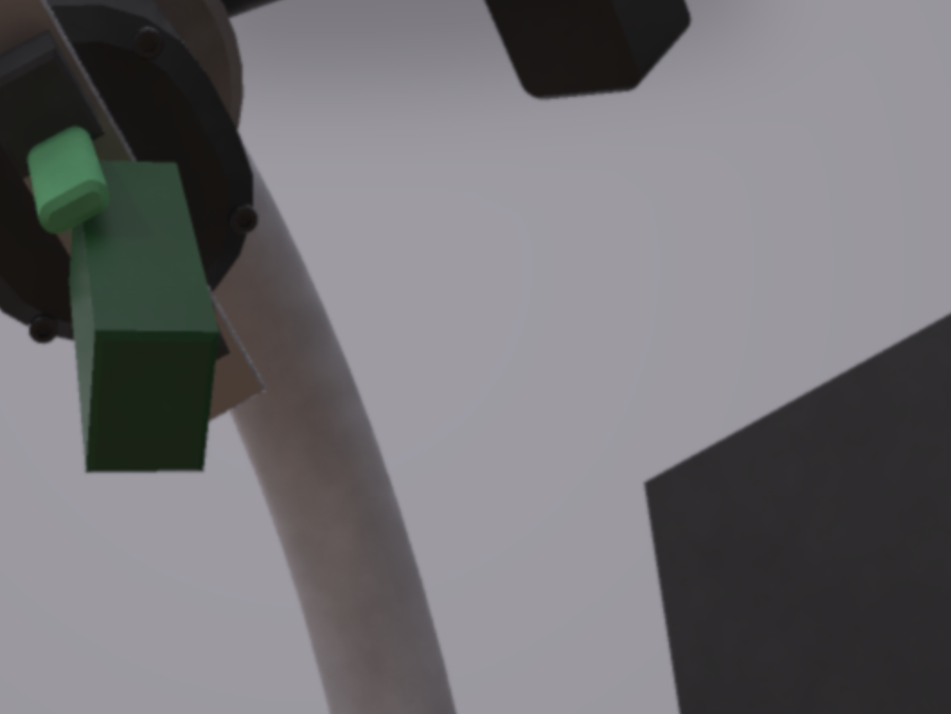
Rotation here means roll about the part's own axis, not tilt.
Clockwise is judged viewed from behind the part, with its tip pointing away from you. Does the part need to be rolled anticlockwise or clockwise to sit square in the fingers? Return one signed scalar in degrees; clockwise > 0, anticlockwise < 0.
32
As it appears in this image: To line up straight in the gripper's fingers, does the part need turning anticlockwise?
yes
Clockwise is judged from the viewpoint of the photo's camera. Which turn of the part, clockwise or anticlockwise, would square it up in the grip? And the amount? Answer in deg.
anticlockwise, 32°
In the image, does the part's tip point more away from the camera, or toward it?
toward
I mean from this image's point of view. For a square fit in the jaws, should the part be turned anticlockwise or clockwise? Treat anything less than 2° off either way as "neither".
anticlockwise
